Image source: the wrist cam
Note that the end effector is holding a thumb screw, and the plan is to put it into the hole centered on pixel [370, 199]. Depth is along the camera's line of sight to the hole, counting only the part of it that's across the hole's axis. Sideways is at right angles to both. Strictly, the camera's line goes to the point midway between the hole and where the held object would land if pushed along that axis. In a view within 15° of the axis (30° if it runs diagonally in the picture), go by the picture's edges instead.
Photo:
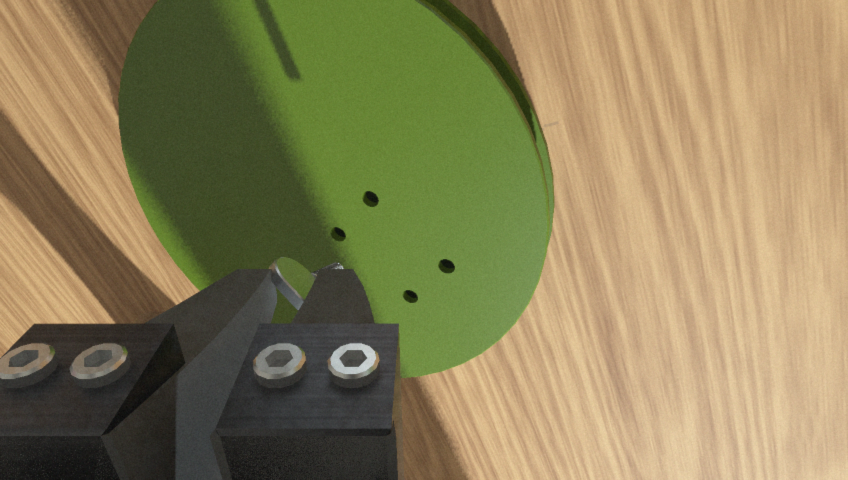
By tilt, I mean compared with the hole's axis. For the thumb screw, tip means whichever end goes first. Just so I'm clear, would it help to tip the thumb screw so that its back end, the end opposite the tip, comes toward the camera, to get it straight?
No
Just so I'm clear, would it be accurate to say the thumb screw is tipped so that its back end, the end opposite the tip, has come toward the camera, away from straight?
Yes
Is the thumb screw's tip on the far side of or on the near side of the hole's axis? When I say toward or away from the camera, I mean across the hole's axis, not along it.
Far side
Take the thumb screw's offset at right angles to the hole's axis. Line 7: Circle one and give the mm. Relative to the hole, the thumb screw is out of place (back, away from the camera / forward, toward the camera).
Back, away from the camera, 4.8 mm
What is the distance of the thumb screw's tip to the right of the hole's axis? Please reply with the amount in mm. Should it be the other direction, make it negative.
4.6
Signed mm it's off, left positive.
-4.6 mm
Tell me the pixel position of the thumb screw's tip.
[336, 270]
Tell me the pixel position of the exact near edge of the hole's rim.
[374, 193]
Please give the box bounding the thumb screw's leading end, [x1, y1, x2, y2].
[328, 262, 344, 278]
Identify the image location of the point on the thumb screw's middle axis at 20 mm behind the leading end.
[298, 288]
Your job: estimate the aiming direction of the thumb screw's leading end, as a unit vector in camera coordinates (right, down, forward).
[0.21, -0.13, 0.97]
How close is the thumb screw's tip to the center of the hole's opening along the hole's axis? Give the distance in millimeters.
23.8 mm
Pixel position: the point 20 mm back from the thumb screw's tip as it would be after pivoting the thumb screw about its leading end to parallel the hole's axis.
[294, 325]
